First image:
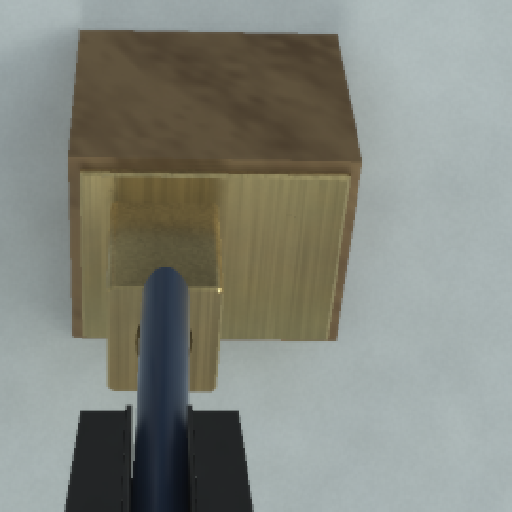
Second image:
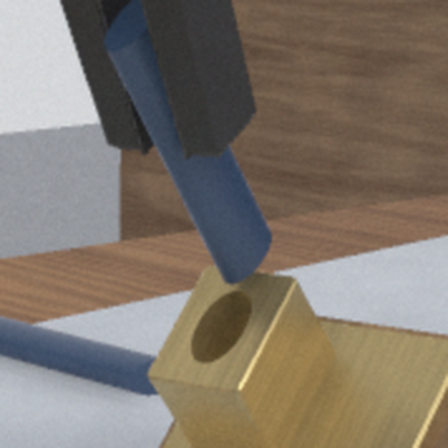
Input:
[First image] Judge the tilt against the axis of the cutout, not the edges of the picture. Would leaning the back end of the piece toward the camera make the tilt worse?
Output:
Yes
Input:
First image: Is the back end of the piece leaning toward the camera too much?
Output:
Yes
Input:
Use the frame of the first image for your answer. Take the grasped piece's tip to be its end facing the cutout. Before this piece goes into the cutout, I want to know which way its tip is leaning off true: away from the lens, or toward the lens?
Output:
Away from the lens
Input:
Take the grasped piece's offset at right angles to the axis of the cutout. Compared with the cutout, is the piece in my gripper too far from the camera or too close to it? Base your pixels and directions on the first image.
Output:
It's too close to the camera.
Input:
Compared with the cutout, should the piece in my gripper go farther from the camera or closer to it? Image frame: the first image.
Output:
It should go farther from the camera.
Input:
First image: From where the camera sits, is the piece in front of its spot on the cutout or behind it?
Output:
in front
